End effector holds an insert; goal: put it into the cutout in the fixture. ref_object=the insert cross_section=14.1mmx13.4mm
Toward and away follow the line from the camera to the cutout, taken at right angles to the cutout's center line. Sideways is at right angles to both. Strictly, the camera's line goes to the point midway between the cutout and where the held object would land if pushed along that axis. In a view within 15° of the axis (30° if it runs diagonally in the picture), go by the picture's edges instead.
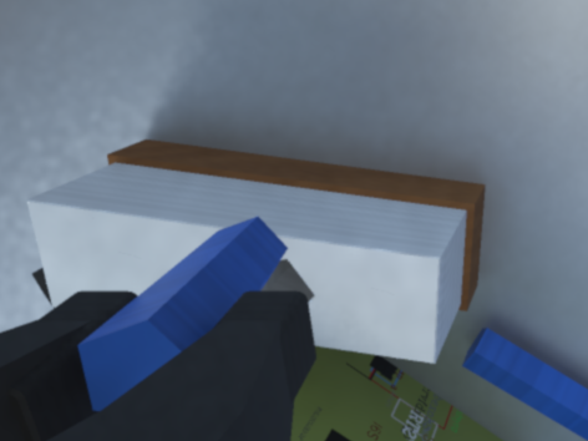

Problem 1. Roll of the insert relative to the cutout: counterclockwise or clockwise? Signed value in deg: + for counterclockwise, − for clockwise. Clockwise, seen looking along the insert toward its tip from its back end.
6
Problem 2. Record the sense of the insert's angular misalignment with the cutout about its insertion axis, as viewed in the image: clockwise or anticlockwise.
anticlockwise
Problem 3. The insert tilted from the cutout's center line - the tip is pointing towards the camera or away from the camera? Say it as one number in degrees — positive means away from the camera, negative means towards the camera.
17
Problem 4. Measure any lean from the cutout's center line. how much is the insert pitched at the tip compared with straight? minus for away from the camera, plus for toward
-17°
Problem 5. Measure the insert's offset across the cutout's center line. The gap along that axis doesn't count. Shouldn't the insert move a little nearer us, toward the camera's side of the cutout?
No
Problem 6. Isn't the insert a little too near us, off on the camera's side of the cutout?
Yes
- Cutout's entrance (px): [277, 290]
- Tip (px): [251, 249]
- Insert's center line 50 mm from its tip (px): [171, 337]
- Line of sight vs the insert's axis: 19°
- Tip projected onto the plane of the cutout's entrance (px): [272, 232]
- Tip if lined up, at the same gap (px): [257, 310]
